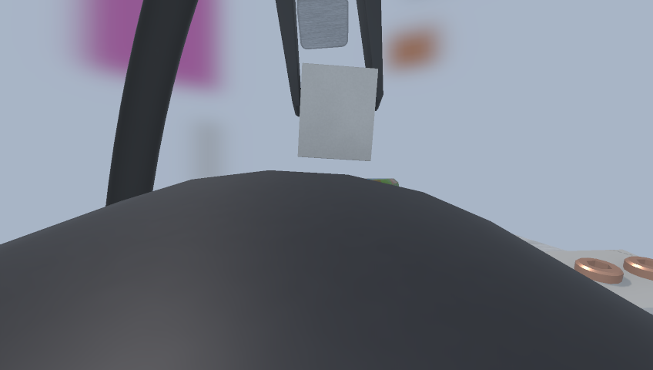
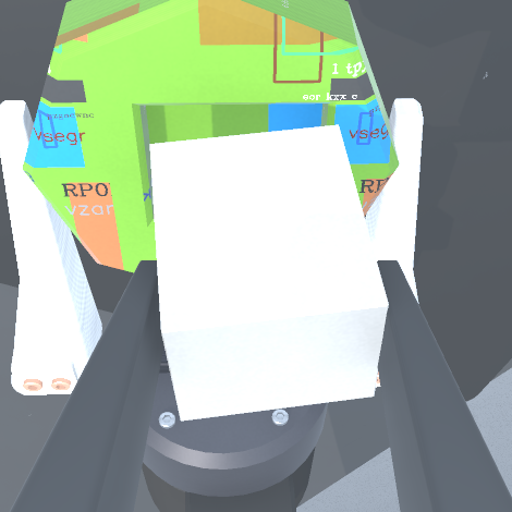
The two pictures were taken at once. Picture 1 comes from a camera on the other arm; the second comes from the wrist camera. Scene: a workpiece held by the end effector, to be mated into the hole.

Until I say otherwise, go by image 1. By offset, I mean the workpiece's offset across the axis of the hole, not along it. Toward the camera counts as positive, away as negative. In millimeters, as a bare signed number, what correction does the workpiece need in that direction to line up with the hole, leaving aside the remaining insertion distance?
4.3
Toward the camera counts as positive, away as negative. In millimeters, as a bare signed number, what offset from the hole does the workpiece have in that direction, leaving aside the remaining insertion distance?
-4.3
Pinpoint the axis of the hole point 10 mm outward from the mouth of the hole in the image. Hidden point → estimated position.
[328, 159]
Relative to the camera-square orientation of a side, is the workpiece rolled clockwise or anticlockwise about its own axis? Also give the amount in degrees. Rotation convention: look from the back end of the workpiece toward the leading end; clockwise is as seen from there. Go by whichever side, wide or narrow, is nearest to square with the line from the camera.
Anticlockwise, 4 deg
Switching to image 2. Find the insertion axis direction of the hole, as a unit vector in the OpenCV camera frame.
[-0.05, -0.73, 0.68]
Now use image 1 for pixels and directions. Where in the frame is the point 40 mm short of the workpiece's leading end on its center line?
[338, 75]
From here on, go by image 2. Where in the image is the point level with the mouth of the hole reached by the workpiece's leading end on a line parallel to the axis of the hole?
[246, 151]
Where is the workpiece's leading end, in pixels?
[247, 187]
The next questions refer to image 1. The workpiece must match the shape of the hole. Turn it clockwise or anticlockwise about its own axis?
Clockwise
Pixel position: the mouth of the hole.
[329, 180]
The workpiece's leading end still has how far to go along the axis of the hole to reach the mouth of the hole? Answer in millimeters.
10.9 mm
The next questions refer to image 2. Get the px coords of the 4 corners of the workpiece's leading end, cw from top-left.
[149, 143], [338, 123], [332, 224], [167, 243]
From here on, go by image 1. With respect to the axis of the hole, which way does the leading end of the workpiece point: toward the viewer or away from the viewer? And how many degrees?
Away, 5 deg
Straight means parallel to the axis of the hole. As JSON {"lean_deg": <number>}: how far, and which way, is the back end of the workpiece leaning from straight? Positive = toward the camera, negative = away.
{"lean_deg": 5}
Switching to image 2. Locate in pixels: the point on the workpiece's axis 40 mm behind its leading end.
[277, 365]
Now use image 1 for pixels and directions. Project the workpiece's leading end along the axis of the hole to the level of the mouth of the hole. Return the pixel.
[333, 180]
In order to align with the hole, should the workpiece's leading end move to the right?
No
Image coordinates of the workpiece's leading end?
[332, 158]
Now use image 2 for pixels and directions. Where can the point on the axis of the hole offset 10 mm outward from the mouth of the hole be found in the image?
[236, 201]
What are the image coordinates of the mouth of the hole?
[235, 168]
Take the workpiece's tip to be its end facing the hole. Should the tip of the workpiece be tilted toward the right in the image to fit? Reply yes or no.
yes
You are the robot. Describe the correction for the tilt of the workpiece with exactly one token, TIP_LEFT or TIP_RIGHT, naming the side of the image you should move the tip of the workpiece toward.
TIP_RIGHT
